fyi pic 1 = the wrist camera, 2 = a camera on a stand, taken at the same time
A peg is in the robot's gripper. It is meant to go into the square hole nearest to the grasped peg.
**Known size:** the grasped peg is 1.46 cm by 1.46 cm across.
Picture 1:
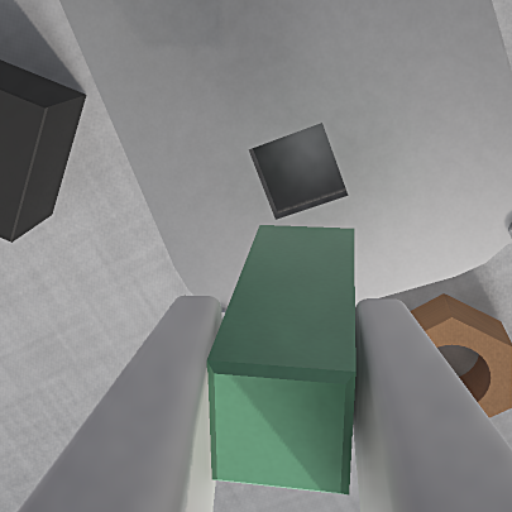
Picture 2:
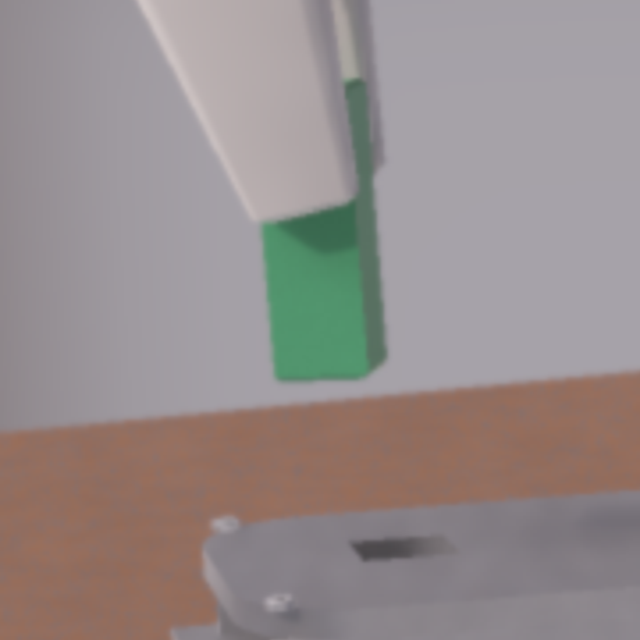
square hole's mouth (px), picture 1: (298, 172)
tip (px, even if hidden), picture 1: (305, 267)
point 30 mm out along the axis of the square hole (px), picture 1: (284, 216)
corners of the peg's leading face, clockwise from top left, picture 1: (266, 228), (348, 231), (344, 306), (266, 301)
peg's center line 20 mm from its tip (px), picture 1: (296, 325)
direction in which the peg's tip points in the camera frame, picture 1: [0.19, -0.33, 0.92]
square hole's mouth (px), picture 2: (403, 547)
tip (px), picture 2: (331, 374)
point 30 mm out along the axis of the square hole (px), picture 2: (394, 355)
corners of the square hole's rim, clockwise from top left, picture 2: (348, 542), (443, 534), (460, 553), (363, 561)
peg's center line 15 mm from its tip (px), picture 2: (323, 275)
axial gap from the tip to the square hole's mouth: 27.7 mm
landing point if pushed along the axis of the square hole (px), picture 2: (341, 552)
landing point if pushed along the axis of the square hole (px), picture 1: (314, 218)
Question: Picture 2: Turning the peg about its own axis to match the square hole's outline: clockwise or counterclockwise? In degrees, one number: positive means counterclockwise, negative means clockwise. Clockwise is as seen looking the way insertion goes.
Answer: +21
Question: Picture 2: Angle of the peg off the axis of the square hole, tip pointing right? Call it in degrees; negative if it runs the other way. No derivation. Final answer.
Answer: +2
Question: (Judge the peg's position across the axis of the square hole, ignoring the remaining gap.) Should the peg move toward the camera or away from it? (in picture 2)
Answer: away
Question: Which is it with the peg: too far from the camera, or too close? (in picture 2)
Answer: Too close to the camera, 1.3 mm.
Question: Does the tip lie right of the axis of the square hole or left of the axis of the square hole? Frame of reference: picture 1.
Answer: right
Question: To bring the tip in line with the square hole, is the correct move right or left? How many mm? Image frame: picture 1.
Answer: 5.0 mm left
